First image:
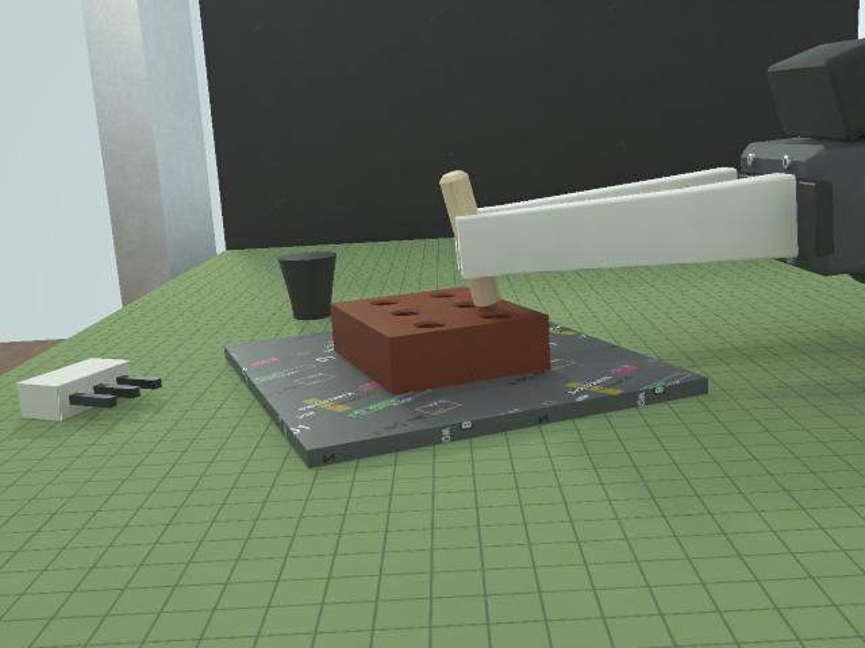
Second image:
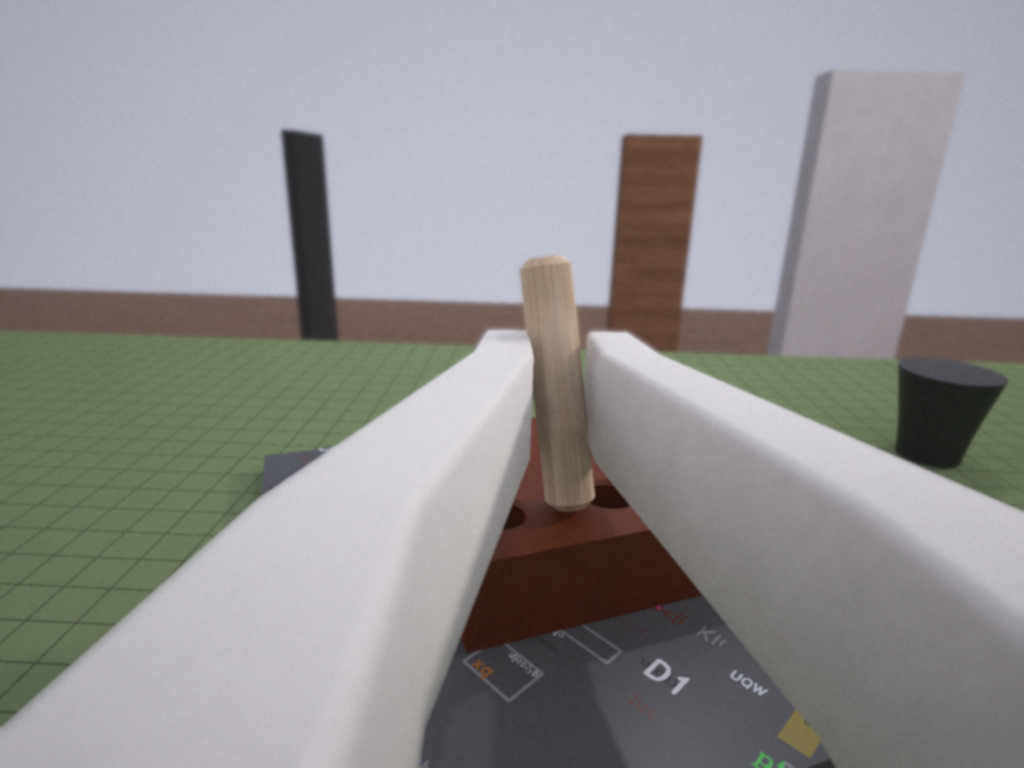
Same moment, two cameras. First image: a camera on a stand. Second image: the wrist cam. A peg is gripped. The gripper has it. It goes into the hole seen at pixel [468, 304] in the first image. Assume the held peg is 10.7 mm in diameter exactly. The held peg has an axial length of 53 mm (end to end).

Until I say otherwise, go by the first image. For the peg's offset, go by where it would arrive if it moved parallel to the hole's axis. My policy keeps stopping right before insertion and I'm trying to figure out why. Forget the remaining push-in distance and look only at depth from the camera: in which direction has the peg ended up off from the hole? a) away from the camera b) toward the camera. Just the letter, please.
b
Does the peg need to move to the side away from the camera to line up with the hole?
Yes
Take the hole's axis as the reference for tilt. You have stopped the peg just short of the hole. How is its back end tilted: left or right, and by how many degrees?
Left, 12°
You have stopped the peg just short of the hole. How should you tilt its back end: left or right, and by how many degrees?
Right, 12°
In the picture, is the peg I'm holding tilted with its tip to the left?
No
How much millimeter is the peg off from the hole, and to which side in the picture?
8 mm to the right
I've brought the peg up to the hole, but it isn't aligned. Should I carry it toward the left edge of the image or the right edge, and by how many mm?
The left edge, 8 mm
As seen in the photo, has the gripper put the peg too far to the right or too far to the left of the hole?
It has put it too far to the right.
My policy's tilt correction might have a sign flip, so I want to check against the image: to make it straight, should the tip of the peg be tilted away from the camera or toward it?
The tip should be tilted toward the camera.
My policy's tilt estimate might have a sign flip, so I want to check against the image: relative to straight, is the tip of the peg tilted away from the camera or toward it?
The tip is tilted away from the camera.
